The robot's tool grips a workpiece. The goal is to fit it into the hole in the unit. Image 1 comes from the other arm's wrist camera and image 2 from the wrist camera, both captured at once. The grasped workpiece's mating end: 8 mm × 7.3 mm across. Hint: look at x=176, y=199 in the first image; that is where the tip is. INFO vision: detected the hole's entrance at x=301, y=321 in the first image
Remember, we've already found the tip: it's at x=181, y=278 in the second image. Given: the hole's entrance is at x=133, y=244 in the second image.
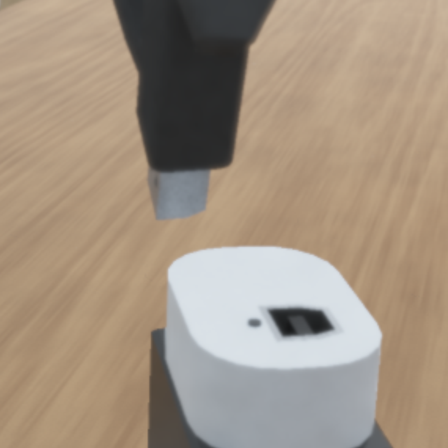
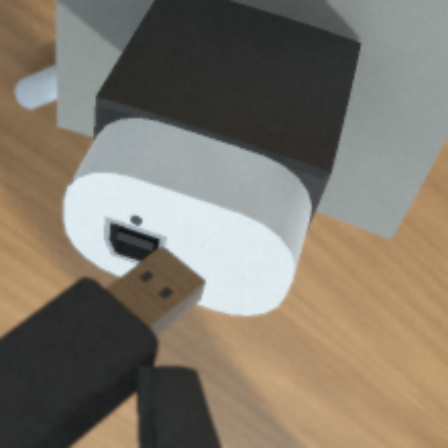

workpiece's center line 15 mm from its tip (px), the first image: x=184, y=121
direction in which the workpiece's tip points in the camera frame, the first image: [-0.07, 0.76, 0.65]
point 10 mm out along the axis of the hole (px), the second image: x=112, y=290
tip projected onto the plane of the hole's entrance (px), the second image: x=211, y=203
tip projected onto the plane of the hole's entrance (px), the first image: x=173, y=293

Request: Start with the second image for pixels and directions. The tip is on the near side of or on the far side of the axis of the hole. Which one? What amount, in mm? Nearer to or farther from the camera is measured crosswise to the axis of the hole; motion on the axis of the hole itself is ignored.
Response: 17.7 mm to the near side

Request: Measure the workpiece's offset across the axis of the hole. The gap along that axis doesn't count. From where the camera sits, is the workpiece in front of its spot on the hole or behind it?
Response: in front

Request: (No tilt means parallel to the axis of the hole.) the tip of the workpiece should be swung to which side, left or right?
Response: left
